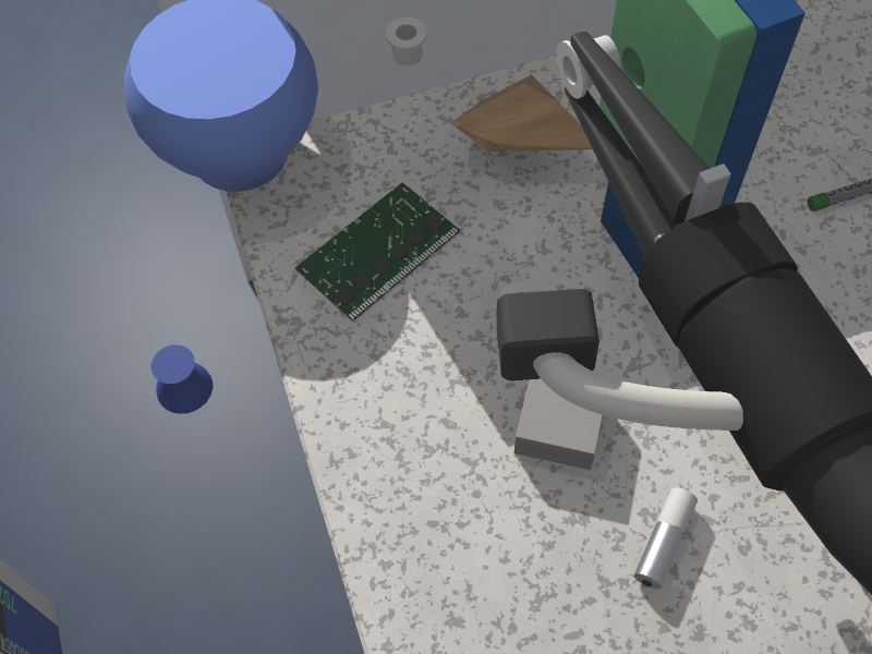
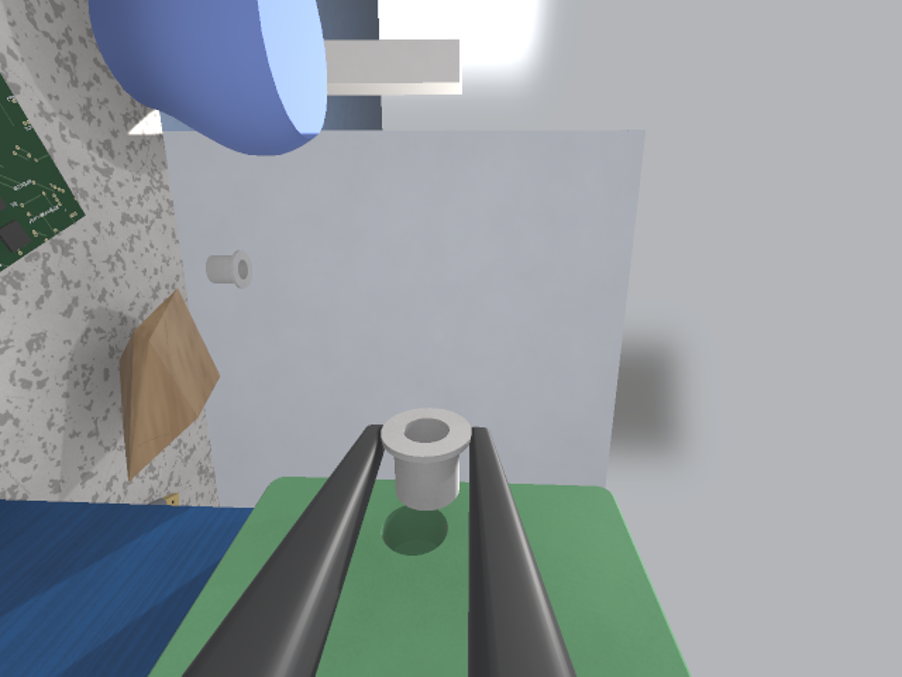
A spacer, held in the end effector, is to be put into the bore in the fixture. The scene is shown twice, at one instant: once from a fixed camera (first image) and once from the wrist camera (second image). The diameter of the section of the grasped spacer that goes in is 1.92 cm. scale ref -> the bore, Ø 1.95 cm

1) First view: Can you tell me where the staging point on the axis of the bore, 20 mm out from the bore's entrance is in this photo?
x=594, y=82

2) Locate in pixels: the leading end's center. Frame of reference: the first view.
x=610, y=56

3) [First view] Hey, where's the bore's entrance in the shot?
x=633, y=67

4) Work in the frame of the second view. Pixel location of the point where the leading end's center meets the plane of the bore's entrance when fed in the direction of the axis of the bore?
x=428, y=507

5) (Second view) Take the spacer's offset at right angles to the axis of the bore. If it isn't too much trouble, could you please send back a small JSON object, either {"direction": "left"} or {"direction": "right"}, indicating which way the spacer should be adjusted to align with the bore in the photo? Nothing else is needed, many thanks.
{"direction": "left"}

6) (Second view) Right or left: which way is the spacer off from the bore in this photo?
It's off to the right.

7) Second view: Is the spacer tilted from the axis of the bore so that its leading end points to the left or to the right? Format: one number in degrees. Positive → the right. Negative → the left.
0

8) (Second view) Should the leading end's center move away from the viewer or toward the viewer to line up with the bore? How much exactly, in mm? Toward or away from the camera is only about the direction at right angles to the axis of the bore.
Toward, 7.8 mm

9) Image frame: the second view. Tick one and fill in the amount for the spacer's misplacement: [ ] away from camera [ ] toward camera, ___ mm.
Away from camera, 7.8 mm

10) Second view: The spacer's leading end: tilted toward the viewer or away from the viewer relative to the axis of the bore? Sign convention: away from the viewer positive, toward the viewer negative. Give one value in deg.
-2

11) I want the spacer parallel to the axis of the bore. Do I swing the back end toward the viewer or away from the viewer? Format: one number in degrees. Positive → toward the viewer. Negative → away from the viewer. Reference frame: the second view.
2

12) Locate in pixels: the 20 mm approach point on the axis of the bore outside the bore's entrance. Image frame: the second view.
x=412, y=472

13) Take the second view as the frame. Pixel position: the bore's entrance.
x=414, y=527

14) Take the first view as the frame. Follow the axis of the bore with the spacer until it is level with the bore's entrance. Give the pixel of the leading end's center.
x=624, y=50

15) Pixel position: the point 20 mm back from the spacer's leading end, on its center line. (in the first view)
x=570, y=70

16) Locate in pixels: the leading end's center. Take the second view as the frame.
x=427, y=488

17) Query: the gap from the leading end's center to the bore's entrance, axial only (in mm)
7.5 mm

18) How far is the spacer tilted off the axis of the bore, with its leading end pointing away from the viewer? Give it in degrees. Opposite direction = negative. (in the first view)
-1
